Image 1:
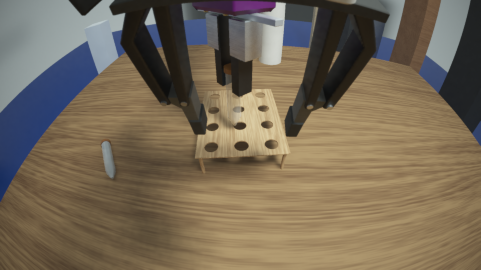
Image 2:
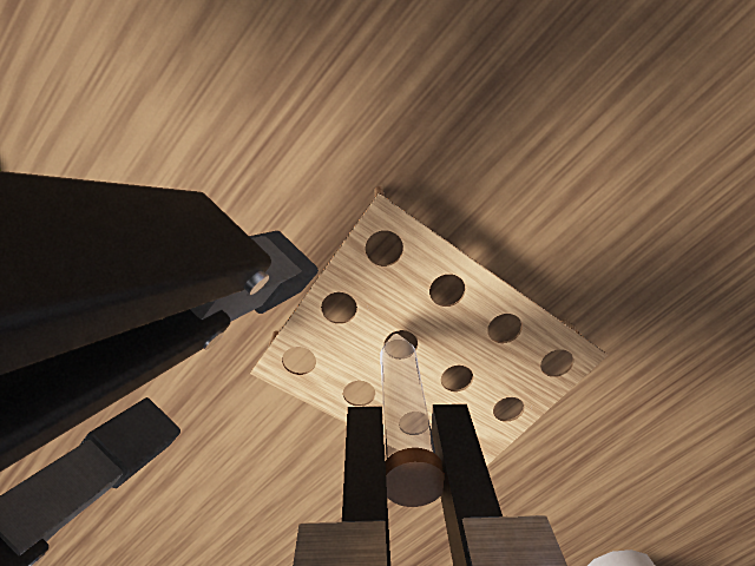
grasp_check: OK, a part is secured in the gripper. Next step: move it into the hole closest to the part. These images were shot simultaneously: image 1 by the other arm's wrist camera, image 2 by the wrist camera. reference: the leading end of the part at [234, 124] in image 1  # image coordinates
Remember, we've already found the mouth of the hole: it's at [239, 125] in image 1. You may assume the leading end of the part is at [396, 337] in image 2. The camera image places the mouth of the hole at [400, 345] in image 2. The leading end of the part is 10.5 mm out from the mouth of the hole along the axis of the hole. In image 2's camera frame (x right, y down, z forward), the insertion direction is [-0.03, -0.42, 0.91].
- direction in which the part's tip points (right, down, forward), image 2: [-0.03, -0.42, 0.91]
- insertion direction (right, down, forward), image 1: [0.01, 0.73, 0.68]
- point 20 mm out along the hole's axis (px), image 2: [404, 367]
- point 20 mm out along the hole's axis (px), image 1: [239, 114]
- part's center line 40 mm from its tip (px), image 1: [233, 100]
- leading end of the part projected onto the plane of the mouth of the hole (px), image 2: [394, 326]
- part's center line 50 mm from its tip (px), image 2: [404, 405]
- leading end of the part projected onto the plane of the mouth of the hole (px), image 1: [235, 130]
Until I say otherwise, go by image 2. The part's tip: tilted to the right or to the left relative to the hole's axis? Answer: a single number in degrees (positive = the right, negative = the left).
0
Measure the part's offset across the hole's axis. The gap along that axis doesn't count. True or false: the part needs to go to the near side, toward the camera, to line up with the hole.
False
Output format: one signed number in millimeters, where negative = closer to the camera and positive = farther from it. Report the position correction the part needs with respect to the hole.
11.8
